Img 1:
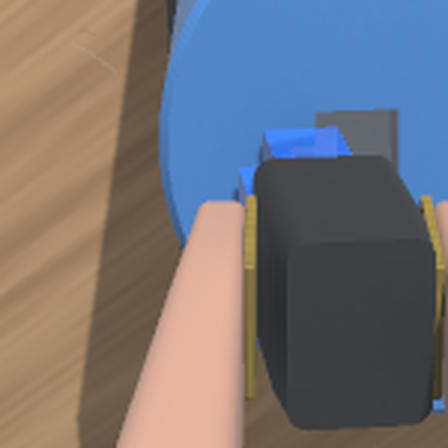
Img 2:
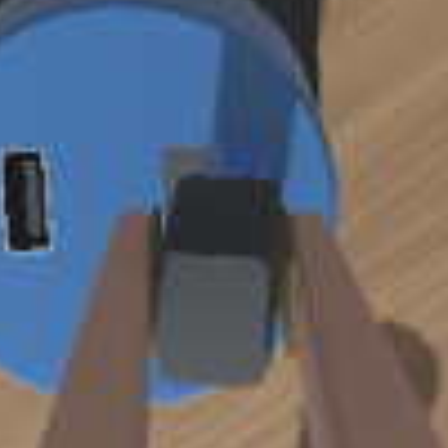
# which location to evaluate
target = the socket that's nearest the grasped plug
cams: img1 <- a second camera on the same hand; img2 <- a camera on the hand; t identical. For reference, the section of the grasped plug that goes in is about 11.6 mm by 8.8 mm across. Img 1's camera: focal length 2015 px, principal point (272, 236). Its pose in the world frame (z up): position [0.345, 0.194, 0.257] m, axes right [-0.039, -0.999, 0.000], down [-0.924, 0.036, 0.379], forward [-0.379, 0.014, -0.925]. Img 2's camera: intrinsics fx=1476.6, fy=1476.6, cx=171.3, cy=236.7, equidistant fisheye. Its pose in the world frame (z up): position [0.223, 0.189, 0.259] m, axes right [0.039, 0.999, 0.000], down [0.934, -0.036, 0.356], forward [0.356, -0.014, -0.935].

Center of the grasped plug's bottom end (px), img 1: (300, 190)
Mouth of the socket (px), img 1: (357, 176)
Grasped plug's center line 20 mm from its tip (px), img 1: (332, 267)
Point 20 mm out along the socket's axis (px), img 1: (367, 264)
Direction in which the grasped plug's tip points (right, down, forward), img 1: [-0.11, -0.32, 0.94]
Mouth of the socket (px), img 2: (195, 195)
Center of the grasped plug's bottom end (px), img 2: (238, 189)
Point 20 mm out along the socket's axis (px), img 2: (198, 256)
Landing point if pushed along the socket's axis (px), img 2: (238, 187)
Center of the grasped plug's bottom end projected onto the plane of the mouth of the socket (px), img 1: (299, 187)

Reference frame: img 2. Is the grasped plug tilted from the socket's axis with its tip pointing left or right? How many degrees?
7° right

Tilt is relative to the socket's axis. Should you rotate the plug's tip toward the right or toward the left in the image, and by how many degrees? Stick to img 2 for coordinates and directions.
Toward the left, 7°

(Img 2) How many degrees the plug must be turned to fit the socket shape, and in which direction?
2° counterclockwise

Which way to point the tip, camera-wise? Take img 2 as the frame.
Away from the camera.

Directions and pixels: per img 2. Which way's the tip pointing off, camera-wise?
Toward the camera.
